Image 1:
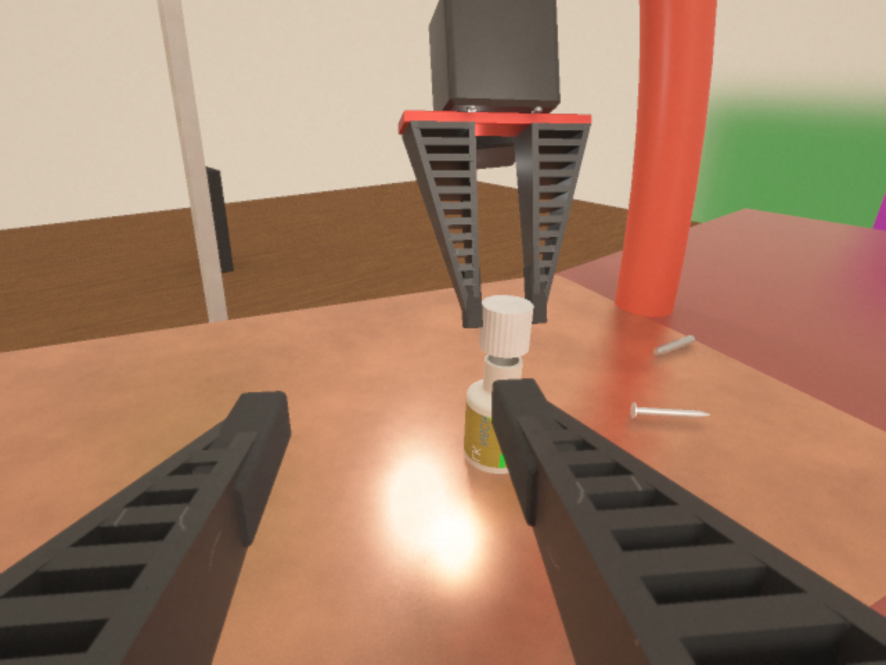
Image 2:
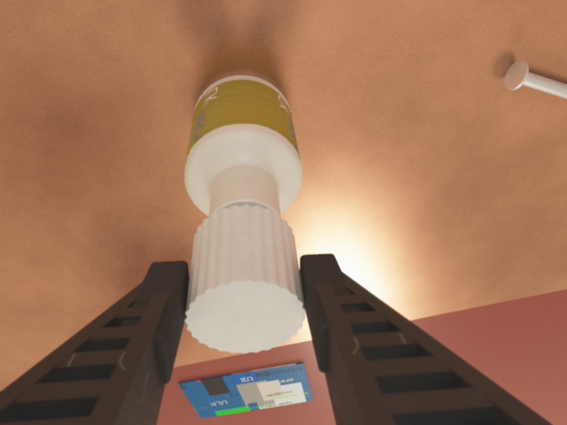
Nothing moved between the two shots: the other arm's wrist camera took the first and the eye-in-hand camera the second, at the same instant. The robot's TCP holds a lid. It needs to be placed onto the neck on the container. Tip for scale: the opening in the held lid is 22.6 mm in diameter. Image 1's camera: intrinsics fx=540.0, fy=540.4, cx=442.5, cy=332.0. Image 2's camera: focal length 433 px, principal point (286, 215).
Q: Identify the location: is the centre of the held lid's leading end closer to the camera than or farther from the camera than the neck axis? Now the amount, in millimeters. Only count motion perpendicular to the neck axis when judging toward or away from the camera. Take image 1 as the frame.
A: farther, 0.9 mm

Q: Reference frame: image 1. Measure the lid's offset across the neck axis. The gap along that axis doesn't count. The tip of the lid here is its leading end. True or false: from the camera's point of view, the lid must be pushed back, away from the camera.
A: False

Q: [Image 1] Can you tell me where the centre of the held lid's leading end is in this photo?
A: (503, 346)

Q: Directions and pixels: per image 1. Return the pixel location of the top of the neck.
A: (503, 359)

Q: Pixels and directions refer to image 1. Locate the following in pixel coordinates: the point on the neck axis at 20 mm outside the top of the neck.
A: (506, 325)

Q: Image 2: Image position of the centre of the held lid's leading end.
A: (244, 243)

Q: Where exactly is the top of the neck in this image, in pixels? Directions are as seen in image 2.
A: (245, 229)

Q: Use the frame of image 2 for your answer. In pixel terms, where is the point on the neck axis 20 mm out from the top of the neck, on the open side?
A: (246, 282)

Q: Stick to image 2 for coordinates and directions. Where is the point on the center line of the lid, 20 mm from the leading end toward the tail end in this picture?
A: (245, 303)

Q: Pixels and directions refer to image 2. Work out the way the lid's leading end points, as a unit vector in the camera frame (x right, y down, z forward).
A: [-0.08, -0.65, 0.76]

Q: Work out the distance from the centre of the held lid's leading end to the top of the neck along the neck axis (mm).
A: 7.1 mm

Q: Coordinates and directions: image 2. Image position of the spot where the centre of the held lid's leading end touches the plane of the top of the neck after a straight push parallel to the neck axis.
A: (244, 226)

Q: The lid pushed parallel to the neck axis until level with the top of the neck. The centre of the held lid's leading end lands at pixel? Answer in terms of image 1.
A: (502, 358)

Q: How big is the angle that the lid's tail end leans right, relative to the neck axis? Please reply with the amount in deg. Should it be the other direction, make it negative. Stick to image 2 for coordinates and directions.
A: 0
